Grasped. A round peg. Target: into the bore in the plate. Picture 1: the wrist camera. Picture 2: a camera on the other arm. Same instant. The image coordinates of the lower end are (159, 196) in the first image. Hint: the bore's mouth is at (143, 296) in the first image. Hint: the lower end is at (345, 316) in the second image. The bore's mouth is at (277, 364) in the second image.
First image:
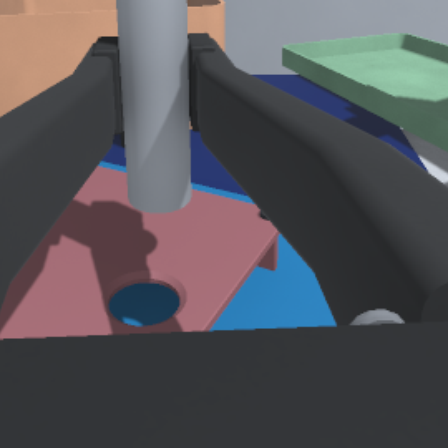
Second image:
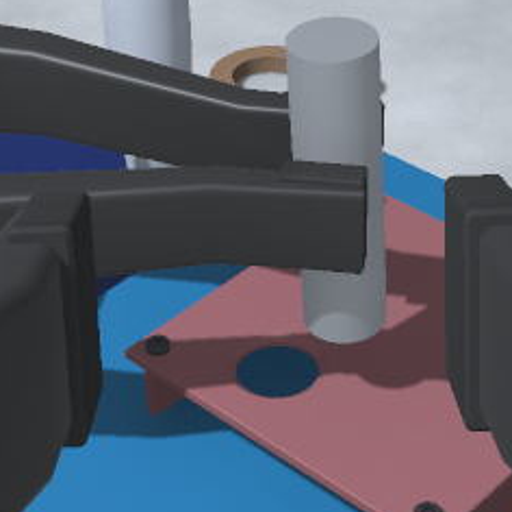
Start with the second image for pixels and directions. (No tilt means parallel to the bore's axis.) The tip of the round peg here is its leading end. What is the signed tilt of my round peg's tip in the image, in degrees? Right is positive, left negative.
3°
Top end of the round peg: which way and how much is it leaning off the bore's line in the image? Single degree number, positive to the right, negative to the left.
-3°
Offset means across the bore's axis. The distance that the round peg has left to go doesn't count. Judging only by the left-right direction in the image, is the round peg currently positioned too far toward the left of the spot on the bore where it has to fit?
No
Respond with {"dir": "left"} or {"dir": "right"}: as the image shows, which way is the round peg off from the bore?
{"dir": "right"}
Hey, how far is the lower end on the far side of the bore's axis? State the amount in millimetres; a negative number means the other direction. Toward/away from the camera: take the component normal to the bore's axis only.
-8
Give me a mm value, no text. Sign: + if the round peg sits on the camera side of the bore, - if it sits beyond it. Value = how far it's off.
8
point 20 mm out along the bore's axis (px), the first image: (140, 230)
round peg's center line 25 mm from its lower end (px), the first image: (156, 115)
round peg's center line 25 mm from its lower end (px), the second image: (340, 222)
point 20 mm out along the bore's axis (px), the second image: (275, 297)
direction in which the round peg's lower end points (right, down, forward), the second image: [0.07, 0.80, 0.60]
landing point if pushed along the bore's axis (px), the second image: (344, 387)
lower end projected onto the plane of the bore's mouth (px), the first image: (162, 260)
